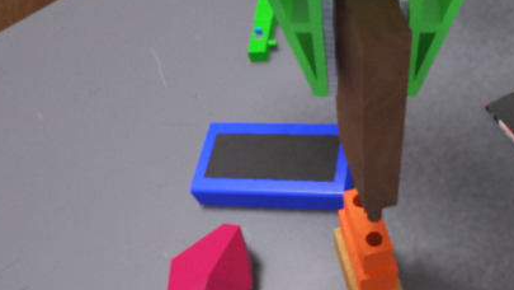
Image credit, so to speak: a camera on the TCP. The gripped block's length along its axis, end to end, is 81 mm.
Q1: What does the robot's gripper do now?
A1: It's lined up and straight, so slide it straight in.

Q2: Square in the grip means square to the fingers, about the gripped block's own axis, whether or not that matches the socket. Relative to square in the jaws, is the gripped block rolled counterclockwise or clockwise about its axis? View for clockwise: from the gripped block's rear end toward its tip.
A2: counterclockwise

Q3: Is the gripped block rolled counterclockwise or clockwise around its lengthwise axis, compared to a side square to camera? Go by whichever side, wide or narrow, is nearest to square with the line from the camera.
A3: counterclockwise
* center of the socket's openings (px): (367, 219)
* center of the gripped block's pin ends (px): (367, 196)
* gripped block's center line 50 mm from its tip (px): (366, 93)
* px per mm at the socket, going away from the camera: 2.4
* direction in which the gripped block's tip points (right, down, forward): [0.00, 0.53, 0.85]
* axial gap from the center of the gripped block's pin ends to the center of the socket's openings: 15.7 mm
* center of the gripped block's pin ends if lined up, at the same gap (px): (367, 196)
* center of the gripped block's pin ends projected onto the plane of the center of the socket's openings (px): (366, 219)
